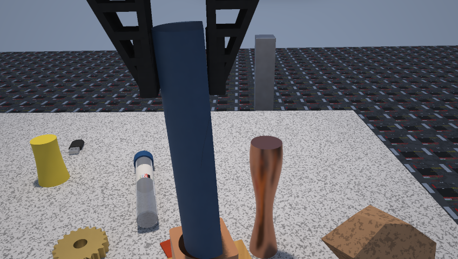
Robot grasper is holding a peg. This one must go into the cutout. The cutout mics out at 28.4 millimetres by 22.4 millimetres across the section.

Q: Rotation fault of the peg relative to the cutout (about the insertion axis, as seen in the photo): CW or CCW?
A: CW

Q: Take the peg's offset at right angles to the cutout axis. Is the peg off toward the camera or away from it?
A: toward

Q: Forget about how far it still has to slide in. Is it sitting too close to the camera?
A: Yes

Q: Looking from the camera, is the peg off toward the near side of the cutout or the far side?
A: Near side

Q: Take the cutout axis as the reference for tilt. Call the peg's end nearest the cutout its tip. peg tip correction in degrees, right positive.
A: -2.2

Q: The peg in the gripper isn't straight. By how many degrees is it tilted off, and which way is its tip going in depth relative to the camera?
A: 2.2°, tip away from the camera

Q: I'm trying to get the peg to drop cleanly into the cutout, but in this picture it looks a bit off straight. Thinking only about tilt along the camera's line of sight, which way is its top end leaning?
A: Toward the camera

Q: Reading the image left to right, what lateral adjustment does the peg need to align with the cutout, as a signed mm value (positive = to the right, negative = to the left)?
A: -3 mm
